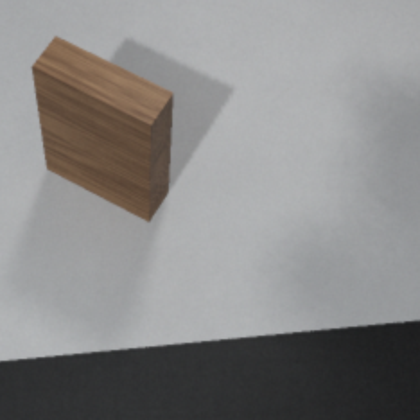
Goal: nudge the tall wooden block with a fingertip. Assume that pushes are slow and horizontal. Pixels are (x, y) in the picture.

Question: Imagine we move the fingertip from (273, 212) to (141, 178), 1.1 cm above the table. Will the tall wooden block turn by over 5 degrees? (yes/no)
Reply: no
